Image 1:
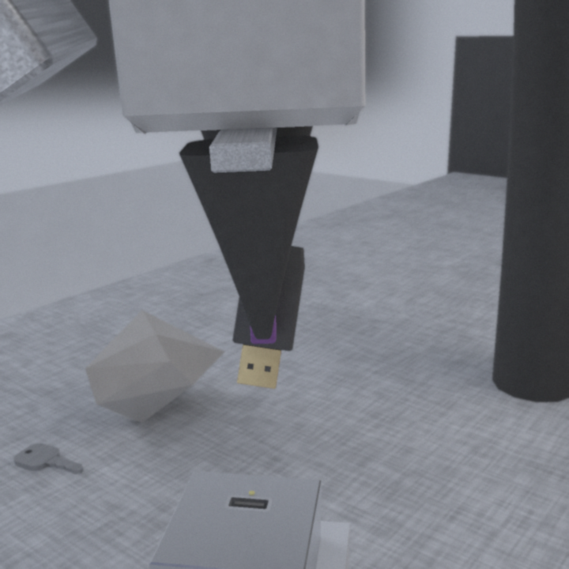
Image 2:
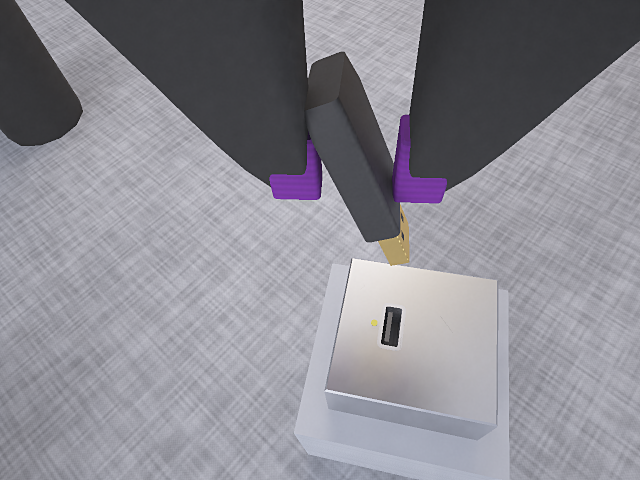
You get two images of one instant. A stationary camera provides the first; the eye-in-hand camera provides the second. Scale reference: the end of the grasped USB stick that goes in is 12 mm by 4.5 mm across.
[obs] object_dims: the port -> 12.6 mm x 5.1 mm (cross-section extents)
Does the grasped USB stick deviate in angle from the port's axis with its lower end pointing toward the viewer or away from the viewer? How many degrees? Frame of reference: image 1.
toward, 20.6°
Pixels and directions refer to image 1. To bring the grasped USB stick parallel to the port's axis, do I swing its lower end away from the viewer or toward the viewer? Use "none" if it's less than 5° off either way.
away
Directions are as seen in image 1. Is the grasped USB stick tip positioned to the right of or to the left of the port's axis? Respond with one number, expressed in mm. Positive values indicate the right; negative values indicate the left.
+3.5
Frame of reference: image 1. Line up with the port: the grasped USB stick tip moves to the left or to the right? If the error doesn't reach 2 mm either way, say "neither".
left
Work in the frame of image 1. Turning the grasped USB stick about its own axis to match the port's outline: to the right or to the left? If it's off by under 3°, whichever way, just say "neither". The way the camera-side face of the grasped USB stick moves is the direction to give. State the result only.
left
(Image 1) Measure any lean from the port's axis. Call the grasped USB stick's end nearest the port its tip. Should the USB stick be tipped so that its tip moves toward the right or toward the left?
Its tip should move toward the right.
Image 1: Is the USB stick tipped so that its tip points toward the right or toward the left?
Its tip points toward the left.
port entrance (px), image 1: (248, 503)
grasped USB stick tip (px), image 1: (256, 385)
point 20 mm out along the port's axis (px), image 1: (246, 449)
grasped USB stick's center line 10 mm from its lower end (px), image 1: (261, 353)
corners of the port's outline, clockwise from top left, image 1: (231, 497), (269, 499), (266, 509), (227, 506)
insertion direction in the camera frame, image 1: [0.01, 0.95, 0.33]
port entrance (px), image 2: (391, 326)
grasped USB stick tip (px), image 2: (399, 244)
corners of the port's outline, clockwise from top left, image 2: (386, 306), (402, 308), (397, 347), (380, 344)
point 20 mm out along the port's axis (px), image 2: (396, 298)
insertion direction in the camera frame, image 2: [0.07, 0.53, 0.84]
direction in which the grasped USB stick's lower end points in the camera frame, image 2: [0.41, 0.63, 0.66]
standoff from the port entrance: 41.8 mm
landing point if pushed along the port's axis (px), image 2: (388, 315)
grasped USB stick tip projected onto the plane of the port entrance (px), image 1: (259, 501)
